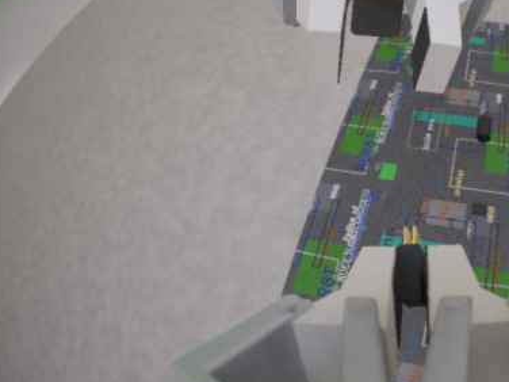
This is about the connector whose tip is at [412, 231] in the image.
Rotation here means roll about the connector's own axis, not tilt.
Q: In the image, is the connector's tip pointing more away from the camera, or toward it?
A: Away
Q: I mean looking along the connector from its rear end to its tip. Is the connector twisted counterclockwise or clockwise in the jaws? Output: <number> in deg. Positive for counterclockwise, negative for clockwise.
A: 9
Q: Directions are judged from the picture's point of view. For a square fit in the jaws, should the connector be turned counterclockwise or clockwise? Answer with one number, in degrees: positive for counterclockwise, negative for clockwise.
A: -9
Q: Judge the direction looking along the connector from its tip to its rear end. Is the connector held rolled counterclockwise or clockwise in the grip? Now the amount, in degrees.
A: Clockwise, 9°
